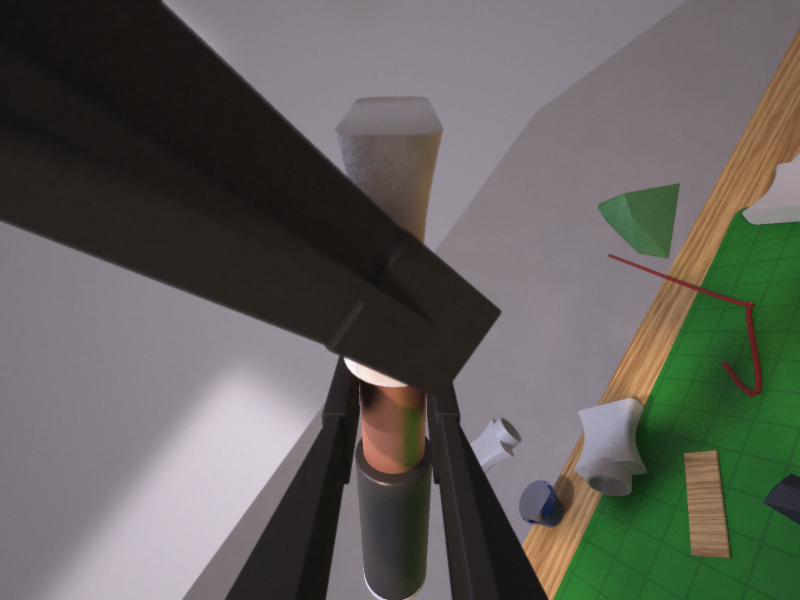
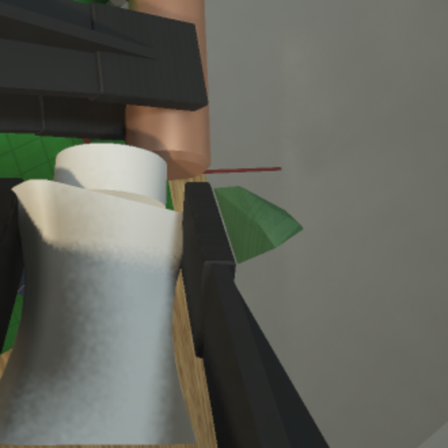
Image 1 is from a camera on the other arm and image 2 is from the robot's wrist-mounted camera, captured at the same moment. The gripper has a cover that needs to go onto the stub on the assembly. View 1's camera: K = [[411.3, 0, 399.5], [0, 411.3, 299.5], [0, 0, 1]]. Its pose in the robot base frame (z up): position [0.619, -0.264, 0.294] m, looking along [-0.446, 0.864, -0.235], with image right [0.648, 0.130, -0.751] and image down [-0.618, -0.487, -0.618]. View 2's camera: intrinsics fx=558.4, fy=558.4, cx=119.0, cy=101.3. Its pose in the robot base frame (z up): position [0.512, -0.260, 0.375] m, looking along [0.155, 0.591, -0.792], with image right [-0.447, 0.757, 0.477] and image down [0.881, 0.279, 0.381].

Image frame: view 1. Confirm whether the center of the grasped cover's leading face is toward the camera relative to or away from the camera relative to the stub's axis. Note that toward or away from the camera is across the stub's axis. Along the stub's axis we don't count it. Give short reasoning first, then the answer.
View 1: leading end at x=395, y=351, stub at x=392, y=320
View 2: leading end at x=111, y=163, stub at x=167, y=170
Let g be the gap along the axis, d the offset away from view 1's camera, and s the offset to the right in view 1
s ≈ 0.8 mm
In view 1 it looks -9.2 mm out along the axis: 0.85 g + 0.53 d = -9.2
In view 2 it looks -15.8 mm across the axis (right is positive): 0.8 d - 0.6 s = -15.8
Solving: g = 1.1 mm, d = -19.2 mm
Answer: Toward

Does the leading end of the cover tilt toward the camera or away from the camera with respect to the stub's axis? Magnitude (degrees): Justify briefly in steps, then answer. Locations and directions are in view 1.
If it were straight, the cover would be seen about 54° from end-on
It's seen about 51° from end-on
Its tail end leans 54 - 51 = 3° toward the camera, so its leading end points away from the camera
Answer: Away, 3°
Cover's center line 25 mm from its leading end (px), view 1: x=394, y=279
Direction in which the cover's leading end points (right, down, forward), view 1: [0.01, 0.85, 0.53]
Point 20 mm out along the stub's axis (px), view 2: x=168, y=238
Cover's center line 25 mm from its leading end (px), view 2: x=104, y=253
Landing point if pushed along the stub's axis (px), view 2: x=111, y=159
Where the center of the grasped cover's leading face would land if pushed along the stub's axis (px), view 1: x=395, y=354
